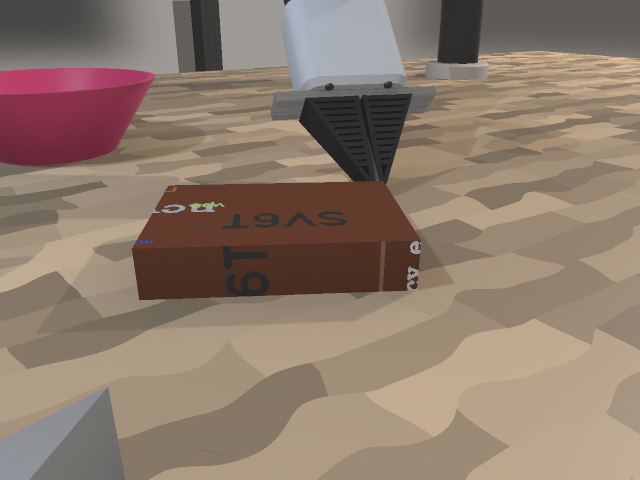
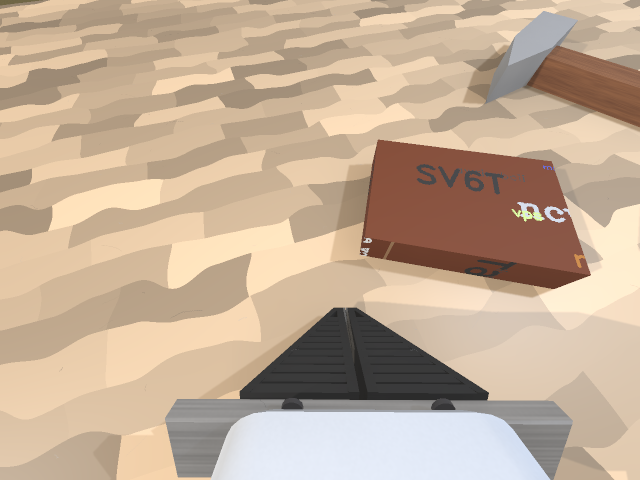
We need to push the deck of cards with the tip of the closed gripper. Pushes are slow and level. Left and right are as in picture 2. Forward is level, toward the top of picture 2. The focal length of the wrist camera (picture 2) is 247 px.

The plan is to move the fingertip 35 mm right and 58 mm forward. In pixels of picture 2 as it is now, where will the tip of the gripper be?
(400, 212)

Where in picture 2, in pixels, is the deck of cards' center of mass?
(457, 207)

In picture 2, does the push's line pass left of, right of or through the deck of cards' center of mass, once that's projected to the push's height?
Left of it

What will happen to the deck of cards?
It slides, and turns clockwise by about 25° (seen from above).

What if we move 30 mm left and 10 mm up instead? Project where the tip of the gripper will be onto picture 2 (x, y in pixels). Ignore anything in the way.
(274, 312)
